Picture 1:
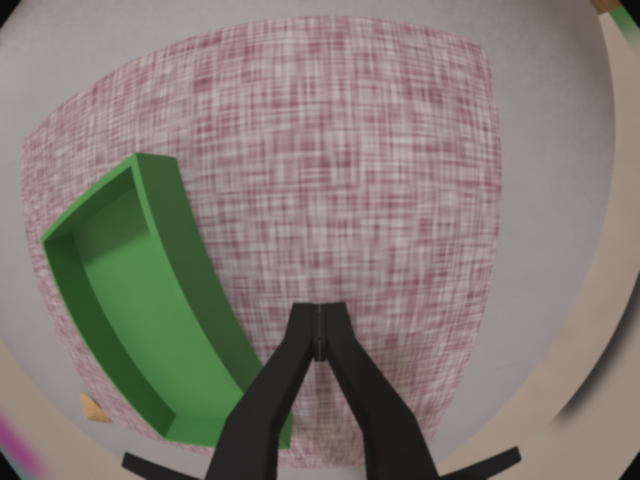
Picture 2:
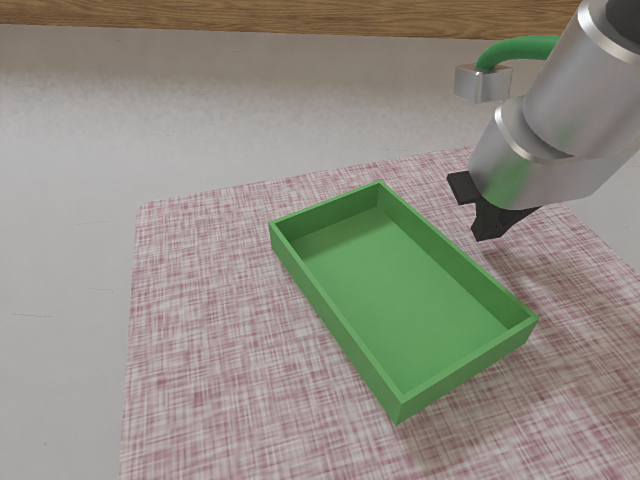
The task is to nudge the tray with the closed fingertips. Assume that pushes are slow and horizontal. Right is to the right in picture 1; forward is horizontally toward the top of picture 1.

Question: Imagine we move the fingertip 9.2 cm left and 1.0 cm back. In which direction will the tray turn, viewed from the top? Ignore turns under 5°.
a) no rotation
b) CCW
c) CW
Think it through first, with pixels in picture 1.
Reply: The push goes from (319, 313) to (153, 317).
In picture 1, it goes mostly left.
The center of mass is at (156, 338). Projected to the push's height, it's at (152, 342).
The push's line passes above the center of mass.
Pushing left, above the center of mass, turns it counterclockwise.
Answer: b

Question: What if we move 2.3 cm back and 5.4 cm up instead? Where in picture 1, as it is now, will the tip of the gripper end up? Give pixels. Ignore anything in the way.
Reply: (320, 449)
